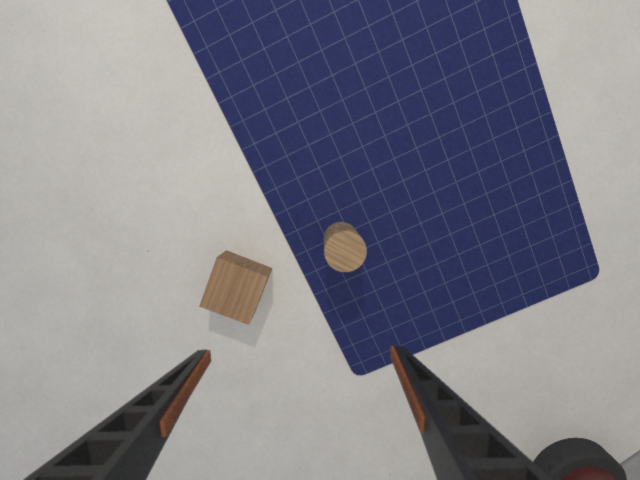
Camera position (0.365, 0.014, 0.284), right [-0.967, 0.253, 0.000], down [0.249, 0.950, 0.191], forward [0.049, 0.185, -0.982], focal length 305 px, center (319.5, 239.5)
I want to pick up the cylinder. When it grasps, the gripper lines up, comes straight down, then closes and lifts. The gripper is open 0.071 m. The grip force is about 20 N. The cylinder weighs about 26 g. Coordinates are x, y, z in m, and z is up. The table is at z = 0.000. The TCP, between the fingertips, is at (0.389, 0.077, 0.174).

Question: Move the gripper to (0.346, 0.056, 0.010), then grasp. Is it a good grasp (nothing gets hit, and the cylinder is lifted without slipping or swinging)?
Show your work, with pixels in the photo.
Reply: Open fingertips: (312, 221) and (391, 220)
Their height above the table: 0.010 m
Way in: clear.
The fingers overlap it by 0.042 m from their tips.
They meet a corner or a slope.
That's too steep for friction to hold.
Answer: No

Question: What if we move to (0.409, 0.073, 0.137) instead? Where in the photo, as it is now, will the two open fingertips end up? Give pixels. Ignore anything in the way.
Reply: (198, 317) and (335, 314)

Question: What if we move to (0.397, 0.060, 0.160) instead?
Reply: (193, 307) and (357, 304)
